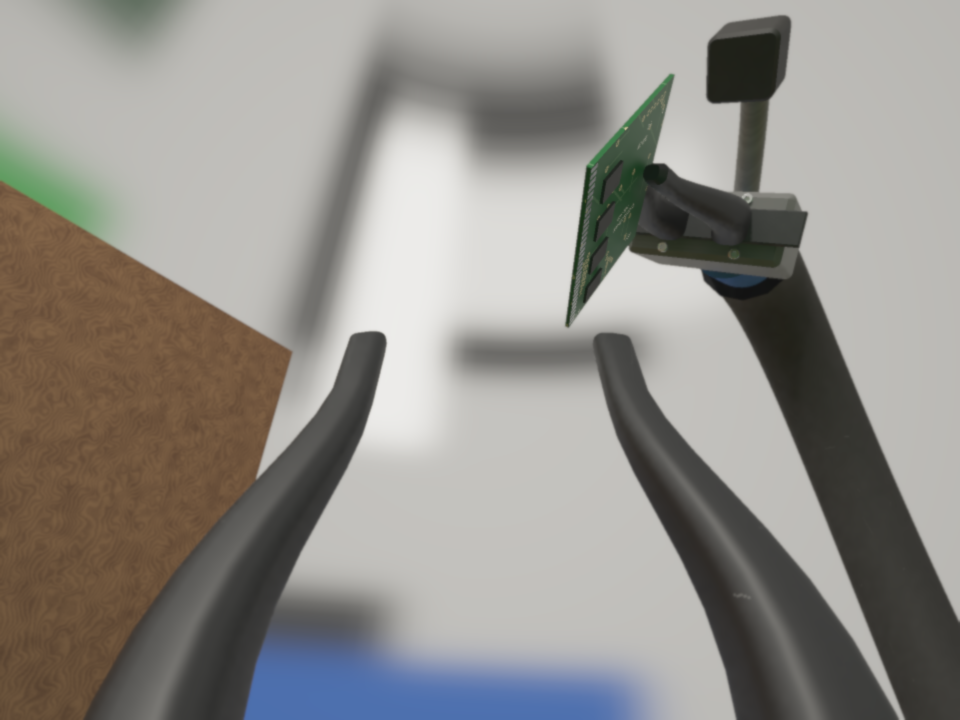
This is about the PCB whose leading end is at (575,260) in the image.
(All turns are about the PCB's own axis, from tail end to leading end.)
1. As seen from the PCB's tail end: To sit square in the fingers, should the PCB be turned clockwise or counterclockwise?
clockwise
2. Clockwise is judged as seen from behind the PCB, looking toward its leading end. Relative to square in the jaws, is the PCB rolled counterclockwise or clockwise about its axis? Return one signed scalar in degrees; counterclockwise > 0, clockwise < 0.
17
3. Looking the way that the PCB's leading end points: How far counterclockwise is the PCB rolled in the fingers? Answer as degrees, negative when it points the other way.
17
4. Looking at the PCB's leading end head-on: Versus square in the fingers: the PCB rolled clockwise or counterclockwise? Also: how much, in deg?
clockwise, 17 deg
